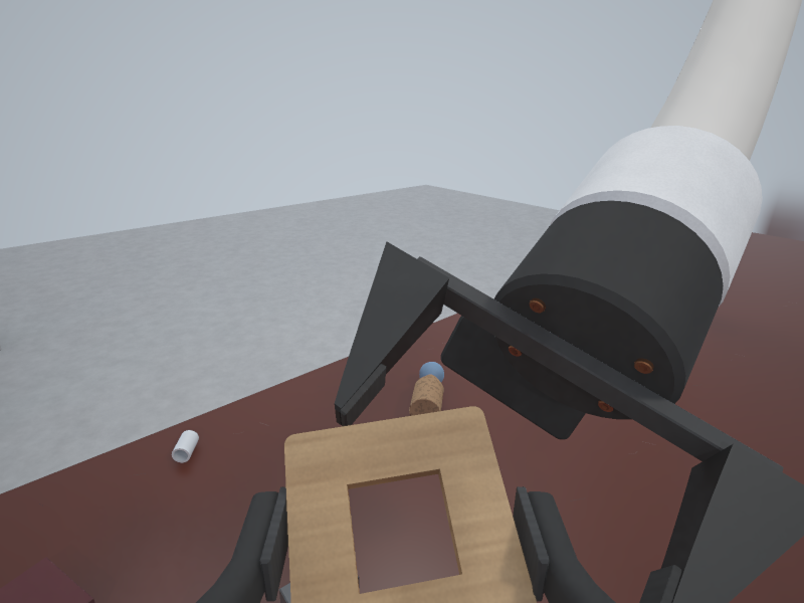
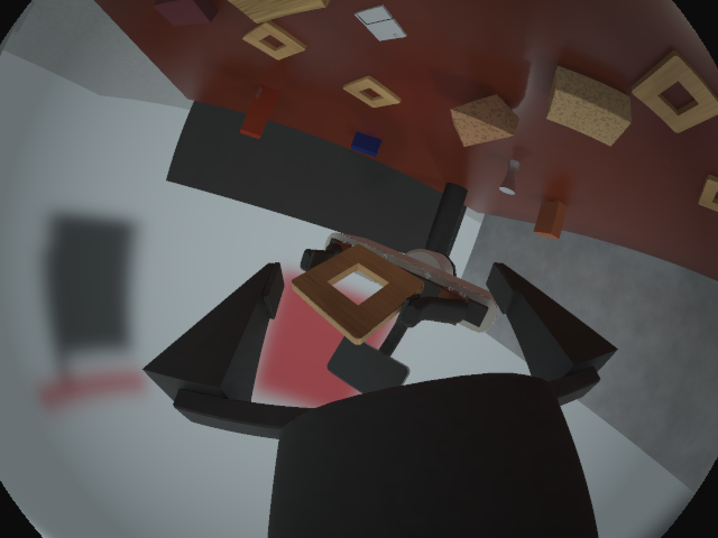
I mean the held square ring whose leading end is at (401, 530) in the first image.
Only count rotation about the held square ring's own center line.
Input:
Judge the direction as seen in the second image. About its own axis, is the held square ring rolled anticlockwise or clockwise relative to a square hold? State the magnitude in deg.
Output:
9° clockwise

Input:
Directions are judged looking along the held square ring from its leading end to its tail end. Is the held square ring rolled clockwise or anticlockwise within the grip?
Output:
Clockwise
